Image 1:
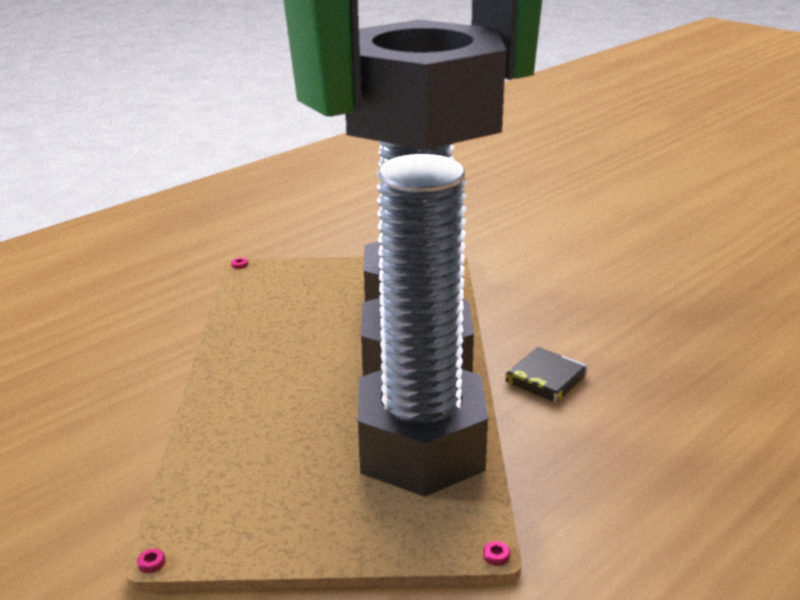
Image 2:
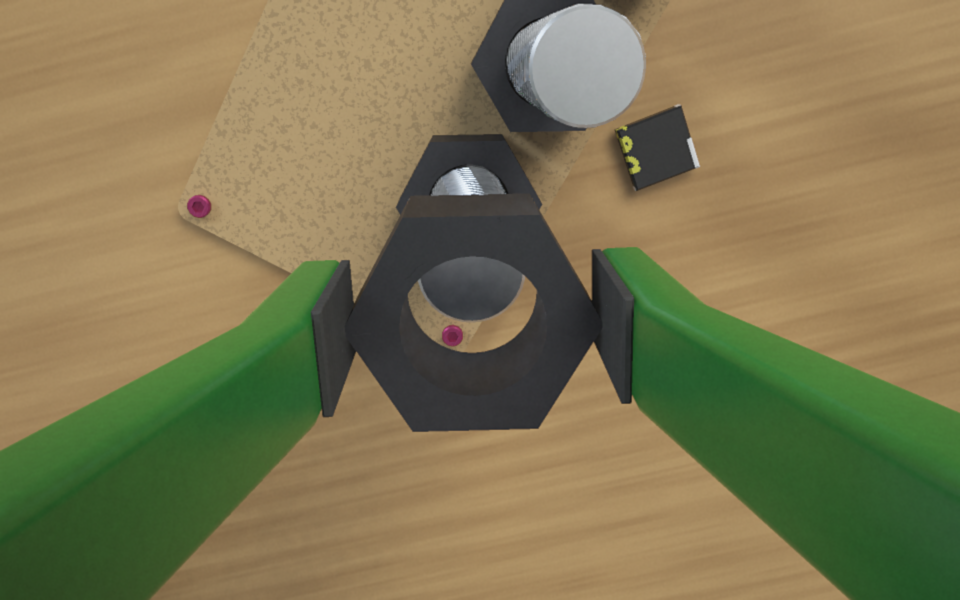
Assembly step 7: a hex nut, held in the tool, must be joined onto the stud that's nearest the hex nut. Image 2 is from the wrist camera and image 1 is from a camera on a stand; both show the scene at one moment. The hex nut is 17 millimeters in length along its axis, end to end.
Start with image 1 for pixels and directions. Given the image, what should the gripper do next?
It's lined up and straight, so guide it straight on.

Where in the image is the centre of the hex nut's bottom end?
(422, 120)

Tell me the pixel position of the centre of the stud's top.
(421, 169)

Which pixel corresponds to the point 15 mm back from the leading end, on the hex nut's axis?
(422, 49)

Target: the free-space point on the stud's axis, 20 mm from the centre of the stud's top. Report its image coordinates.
(421, 79)

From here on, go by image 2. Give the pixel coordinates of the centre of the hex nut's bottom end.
(472, 292)

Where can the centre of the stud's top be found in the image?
(471, 272)

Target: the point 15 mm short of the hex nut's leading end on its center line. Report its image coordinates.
(473, 323)

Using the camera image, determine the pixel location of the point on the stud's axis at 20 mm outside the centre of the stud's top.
(472, 307)

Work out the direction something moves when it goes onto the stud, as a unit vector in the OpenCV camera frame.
[-0.02, -0.30, 0.95]

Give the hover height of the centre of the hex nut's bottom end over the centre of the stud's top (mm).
11.3 mm

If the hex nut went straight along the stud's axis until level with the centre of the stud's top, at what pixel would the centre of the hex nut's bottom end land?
(471, 273)

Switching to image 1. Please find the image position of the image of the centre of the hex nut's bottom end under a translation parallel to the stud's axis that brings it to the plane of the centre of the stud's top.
(422, 170)

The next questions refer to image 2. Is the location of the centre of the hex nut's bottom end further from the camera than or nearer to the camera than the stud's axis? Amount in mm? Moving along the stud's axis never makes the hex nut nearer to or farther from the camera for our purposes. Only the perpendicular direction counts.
further, 0.3 mm
